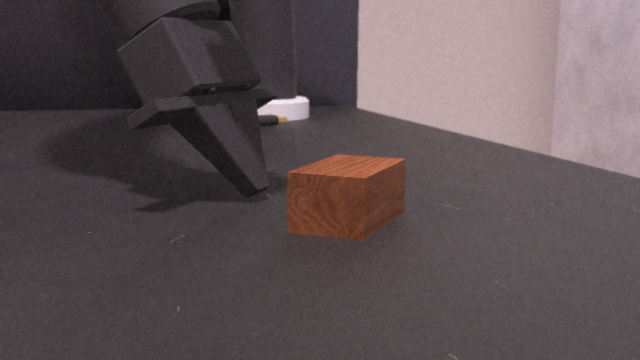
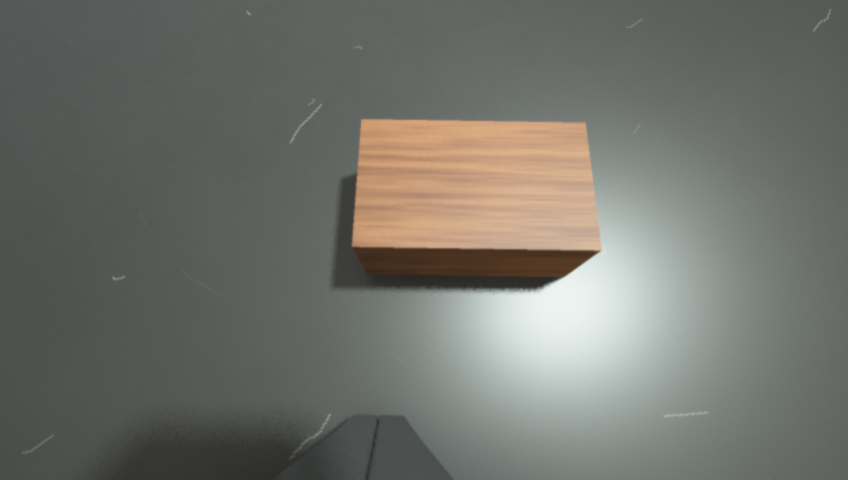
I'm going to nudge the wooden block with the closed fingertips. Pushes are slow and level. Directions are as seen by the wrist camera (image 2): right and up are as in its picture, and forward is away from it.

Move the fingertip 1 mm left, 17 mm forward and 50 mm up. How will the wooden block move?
It slides, and turns clockwise by about 25° (seen from above).

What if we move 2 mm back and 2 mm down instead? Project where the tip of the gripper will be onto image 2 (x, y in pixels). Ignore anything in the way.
[377, 444]

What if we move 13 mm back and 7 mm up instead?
[372, 423]

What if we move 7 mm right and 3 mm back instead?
[407, 435]

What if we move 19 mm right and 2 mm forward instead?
[456, 425]
